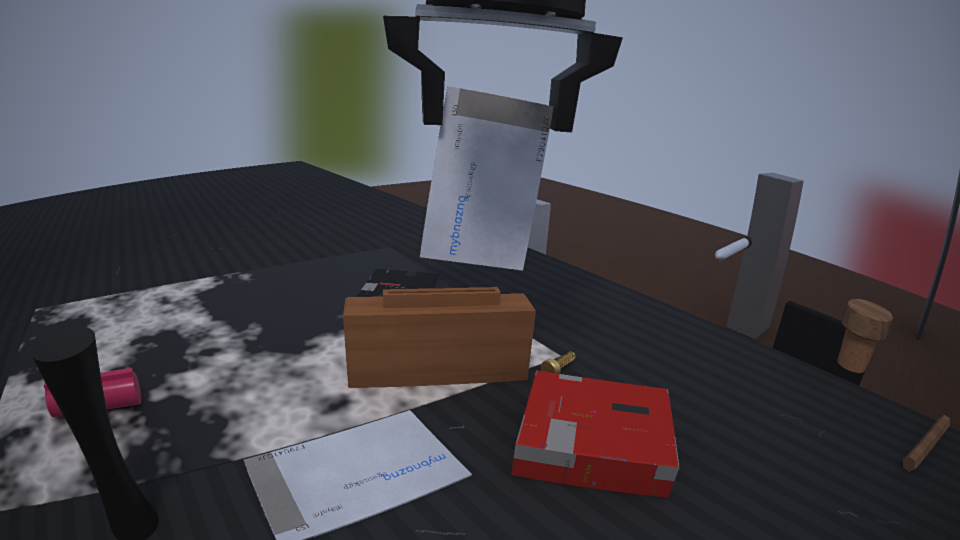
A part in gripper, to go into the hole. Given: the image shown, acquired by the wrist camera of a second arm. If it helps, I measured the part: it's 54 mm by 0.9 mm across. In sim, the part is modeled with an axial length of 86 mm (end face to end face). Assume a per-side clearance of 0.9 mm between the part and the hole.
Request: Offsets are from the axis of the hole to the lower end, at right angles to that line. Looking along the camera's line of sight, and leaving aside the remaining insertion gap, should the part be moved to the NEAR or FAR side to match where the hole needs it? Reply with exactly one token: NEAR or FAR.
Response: NEAR
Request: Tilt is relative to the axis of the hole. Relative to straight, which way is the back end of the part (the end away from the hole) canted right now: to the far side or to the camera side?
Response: Far side
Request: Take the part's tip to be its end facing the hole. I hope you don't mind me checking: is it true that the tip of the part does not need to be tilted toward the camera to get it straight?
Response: Yes
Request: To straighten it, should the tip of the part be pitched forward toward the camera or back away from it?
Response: The tip should be pitched back away from the camera.
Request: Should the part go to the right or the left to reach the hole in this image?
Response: The left
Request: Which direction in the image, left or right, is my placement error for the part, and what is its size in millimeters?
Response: Right, 14.9 mm
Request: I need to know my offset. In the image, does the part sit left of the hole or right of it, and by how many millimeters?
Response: Right of it, 14.9 mm
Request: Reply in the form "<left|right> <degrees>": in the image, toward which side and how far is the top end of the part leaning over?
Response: right 7
